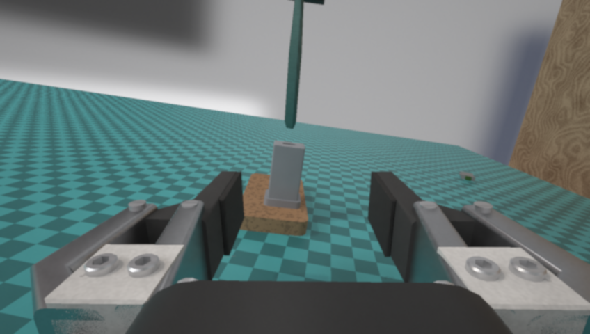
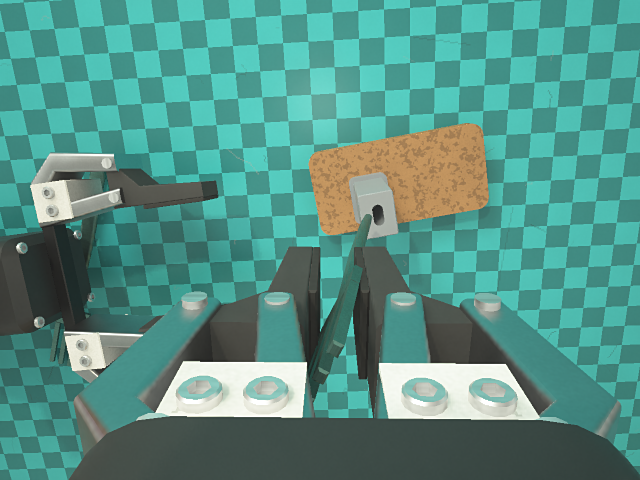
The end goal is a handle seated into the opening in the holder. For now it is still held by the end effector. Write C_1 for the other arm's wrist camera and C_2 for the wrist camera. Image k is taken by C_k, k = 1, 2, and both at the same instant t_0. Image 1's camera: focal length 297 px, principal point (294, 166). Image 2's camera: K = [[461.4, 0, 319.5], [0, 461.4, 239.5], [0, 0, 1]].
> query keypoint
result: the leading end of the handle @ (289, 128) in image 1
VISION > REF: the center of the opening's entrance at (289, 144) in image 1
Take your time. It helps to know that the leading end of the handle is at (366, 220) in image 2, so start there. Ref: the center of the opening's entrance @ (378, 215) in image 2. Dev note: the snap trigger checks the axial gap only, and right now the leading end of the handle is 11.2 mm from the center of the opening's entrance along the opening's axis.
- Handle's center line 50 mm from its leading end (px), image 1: (296, 41)
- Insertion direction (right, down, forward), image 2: [0.01, -0.28, 0.96]
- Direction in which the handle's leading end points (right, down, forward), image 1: [-0.08, 0.92, 0.39]
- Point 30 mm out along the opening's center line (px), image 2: (386, 233)
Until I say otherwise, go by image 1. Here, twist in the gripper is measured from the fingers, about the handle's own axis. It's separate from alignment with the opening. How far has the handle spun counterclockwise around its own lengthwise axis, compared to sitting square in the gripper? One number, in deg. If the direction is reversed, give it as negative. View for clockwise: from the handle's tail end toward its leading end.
-25
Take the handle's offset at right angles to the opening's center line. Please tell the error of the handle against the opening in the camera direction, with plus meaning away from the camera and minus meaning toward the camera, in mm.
-6.2 mm
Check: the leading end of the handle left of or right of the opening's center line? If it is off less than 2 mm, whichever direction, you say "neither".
neither
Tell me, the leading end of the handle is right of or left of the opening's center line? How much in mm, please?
Left, 1.2 mm
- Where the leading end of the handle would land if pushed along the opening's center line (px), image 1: (287, 145)
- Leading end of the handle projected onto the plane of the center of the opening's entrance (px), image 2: (364, 214)
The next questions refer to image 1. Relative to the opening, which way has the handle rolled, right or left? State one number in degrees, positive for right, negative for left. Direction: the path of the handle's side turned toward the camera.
-36
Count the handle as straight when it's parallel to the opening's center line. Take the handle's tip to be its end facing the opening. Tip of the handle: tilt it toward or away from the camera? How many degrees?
Toward, 8°
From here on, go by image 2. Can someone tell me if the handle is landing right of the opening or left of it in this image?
It's landing left of it.
